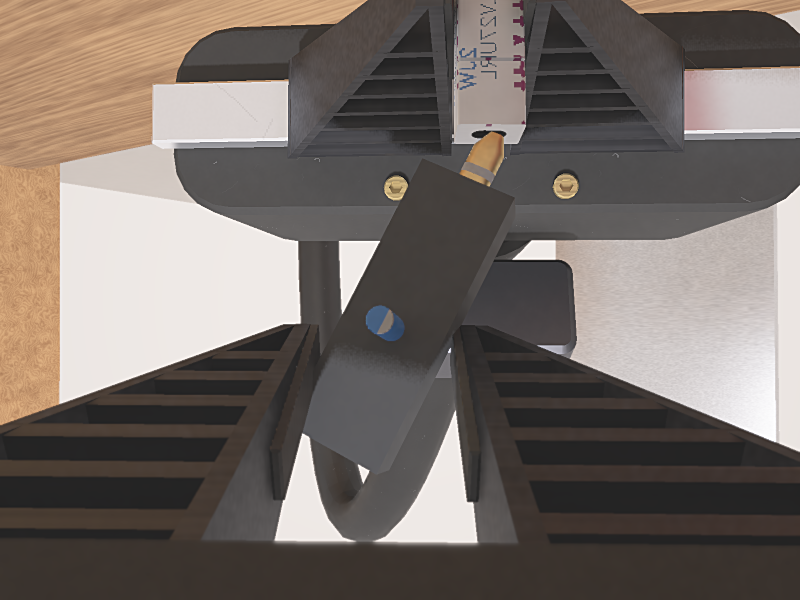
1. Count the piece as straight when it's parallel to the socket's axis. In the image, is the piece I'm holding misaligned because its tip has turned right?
Yes
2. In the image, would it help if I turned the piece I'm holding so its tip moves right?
No
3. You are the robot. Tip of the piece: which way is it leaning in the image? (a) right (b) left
a
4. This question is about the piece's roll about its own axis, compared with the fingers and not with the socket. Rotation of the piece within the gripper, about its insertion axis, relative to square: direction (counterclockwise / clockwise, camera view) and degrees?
counterclockwise, 11°
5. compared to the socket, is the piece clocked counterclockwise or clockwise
counterclockwise
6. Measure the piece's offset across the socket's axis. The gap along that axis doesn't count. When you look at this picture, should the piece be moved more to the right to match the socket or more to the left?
left
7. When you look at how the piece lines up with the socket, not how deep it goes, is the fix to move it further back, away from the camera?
Yes
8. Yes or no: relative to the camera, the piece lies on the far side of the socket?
No
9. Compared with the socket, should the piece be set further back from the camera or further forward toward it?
Further back
